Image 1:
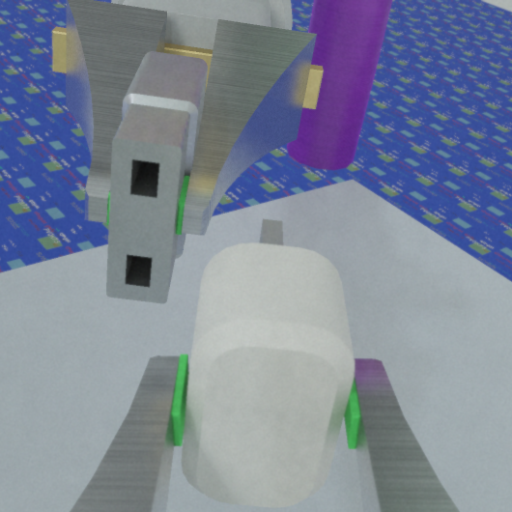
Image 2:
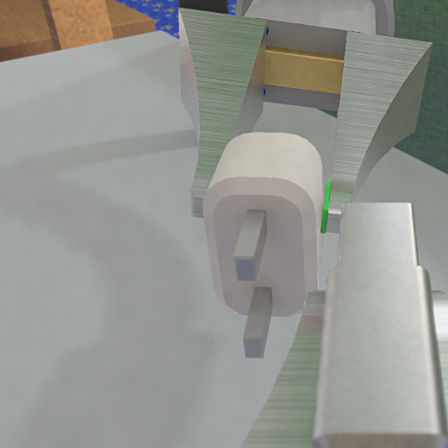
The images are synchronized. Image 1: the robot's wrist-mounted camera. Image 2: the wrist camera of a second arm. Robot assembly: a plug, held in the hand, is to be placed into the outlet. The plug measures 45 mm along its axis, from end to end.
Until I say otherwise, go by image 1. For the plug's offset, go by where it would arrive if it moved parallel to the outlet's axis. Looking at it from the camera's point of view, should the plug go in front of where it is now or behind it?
front
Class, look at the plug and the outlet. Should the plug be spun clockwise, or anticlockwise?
clockwise
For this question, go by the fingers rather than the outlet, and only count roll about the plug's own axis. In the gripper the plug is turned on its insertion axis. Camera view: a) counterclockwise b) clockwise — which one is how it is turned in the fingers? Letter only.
b
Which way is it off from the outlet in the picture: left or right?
Right
